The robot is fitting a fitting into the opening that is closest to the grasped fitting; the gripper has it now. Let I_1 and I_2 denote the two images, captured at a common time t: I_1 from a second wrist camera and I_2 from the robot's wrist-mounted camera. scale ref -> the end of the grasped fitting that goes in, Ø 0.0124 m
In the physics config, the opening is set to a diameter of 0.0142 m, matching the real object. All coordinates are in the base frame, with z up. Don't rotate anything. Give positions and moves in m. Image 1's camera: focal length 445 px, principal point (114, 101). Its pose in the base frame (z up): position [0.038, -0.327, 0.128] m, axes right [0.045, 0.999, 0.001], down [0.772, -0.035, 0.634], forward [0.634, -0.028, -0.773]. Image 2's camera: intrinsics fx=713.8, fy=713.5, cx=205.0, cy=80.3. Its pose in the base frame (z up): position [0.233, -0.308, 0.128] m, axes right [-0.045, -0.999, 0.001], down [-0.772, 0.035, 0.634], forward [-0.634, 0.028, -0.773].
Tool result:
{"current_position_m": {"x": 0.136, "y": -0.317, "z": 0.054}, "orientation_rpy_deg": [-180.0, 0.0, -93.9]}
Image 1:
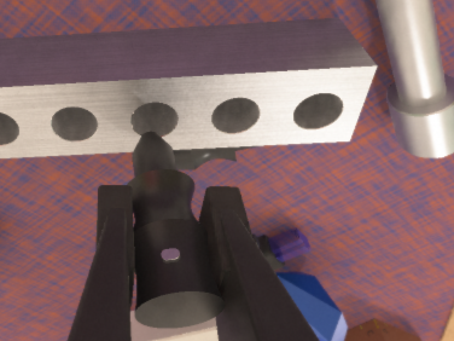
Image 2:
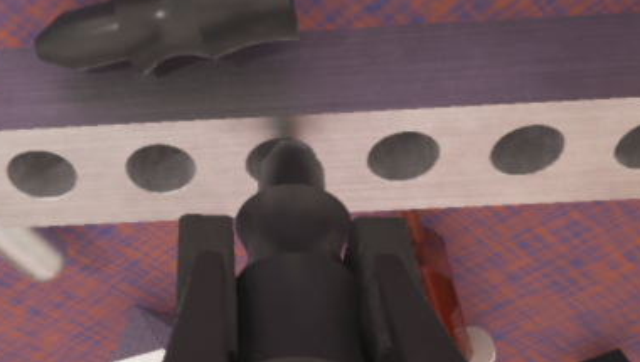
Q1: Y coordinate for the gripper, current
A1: -0.317 m
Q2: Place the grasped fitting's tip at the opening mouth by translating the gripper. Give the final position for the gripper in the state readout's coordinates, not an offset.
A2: {"x": 0.131, "y": -0.316, "z": 0.052}
